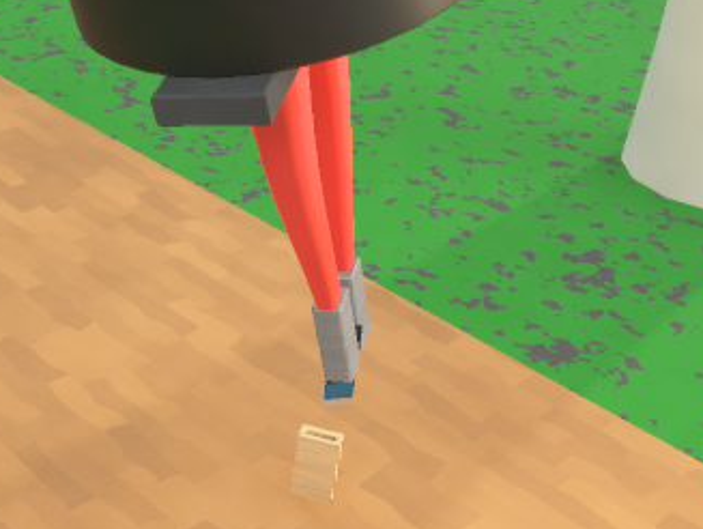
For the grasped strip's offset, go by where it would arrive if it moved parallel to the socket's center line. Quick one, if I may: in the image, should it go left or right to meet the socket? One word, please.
left
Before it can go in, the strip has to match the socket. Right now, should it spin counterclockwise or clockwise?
clockwise
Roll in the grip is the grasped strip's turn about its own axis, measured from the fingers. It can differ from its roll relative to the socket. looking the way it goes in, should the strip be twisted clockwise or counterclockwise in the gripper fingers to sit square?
clockwise
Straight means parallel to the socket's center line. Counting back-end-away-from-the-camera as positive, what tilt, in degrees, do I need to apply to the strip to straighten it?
11 degrees
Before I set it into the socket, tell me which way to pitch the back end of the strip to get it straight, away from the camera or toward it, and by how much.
Away from the camera by 11°
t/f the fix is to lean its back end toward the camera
false
